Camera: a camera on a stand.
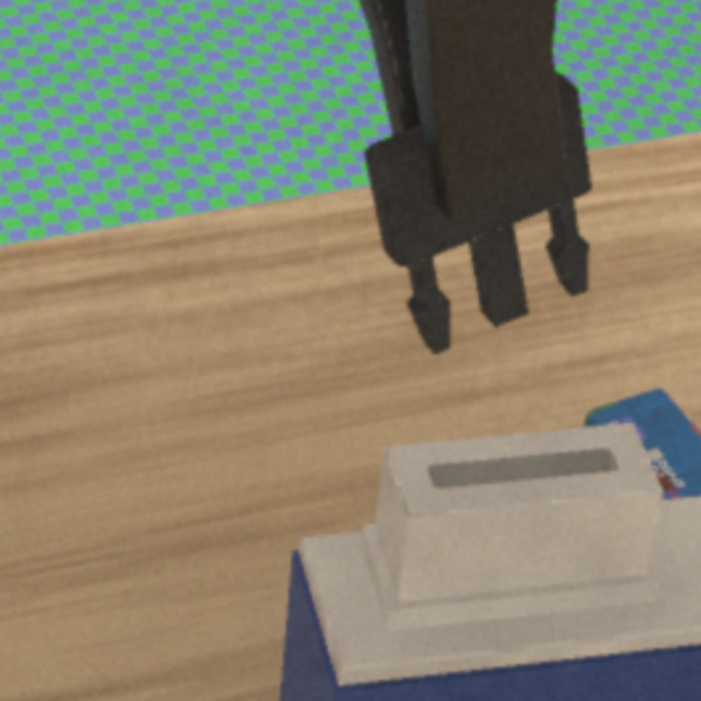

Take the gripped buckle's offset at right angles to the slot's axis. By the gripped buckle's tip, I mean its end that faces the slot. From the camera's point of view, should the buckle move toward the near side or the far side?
Toward the near side.
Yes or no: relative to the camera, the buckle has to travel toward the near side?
Yes
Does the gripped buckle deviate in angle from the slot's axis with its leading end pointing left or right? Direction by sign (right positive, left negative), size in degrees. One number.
14
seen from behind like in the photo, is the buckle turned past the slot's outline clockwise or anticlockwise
anticlockwise
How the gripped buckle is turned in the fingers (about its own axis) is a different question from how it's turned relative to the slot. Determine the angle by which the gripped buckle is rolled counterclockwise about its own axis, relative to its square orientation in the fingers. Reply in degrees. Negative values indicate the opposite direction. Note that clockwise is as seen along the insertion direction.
0
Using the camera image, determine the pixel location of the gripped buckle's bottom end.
(505, 314)
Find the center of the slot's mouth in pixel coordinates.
(523, 468)
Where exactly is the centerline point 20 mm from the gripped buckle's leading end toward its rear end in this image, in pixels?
(490, 228)
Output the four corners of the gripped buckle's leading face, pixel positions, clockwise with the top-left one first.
(420, 339), (574, 275), (589, 290), (434, 355)
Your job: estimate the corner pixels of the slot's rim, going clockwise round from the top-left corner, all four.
(425, 465), (610, 447), (620, 470), (434, 489)
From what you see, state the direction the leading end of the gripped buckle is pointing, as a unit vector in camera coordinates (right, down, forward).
[0.16, 0.75, 0.64]
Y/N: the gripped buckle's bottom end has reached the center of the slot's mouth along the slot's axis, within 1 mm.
no
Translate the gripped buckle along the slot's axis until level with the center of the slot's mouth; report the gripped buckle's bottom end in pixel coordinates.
(490, 420)
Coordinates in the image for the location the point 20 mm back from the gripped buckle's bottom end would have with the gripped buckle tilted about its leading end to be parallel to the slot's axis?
(517, 230)
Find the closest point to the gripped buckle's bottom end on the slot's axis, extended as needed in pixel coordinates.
(539, 362)
